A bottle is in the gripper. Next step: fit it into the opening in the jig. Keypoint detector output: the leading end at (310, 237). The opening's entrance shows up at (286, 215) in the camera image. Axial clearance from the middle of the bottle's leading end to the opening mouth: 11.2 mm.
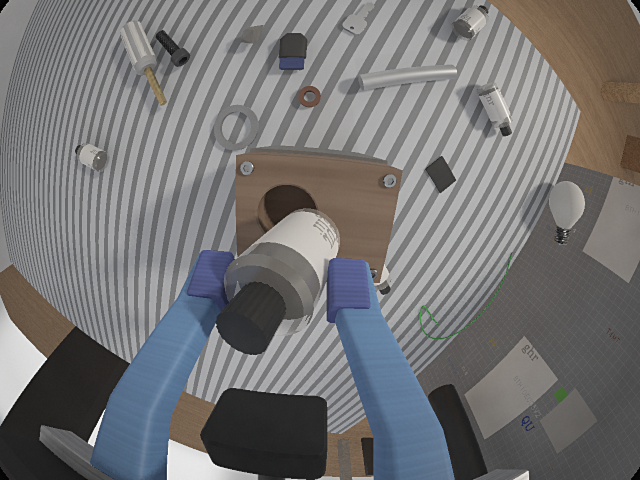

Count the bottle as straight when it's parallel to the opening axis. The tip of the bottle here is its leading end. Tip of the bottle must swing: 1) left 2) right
1

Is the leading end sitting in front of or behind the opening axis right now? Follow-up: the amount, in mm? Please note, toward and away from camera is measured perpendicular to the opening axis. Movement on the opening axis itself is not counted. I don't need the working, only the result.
4 mm behind

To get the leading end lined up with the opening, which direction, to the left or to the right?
left

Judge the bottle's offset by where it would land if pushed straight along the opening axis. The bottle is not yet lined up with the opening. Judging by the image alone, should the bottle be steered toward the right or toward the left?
Toward the left
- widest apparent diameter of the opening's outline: 60 px
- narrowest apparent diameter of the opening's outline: 57 px
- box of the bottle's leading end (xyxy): [285, 212, 335, 260]
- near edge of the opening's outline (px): (292, 185)
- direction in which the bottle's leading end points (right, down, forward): [0.22, -0.37, 0.90]
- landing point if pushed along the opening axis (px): (310, 227)
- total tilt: 14 degrees
